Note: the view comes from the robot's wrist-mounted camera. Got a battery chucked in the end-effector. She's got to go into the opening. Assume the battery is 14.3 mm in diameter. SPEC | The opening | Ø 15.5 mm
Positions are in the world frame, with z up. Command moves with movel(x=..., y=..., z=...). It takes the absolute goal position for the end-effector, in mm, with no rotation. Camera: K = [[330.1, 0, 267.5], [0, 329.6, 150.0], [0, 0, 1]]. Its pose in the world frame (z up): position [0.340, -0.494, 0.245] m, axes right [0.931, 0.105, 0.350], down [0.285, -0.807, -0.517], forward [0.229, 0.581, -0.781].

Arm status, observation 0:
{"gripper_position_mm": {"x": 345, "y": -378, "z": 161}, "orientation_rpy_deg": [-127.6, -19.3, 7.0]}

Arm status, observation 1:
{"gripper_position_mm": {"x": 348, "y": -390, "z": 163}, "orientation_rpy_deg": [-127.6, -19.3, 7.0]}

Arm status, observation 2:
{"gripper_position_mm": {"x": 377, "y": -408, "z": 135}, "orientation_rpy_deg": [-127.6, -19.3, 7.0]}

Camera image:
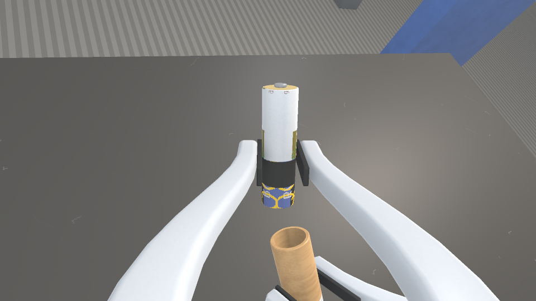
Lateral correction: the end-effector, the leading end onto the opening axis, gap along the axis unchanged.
movel(x=378, y=-407, z=135)

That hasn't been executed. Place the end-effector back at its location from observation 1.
movel(x=348, y=-390, z=163)
